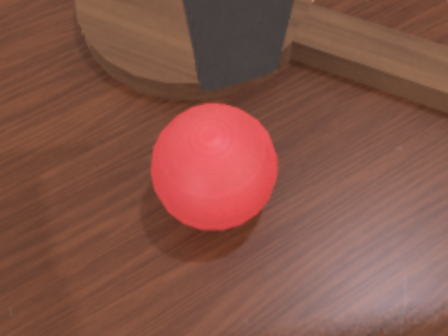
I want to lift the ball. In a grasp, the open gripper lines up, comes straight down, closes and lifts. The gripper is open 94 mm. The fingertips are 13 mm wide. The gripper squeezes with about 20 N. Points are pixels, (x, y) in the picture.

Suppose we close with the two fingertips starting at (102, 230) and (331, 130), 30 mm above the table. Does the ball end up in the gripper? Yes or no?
Yes
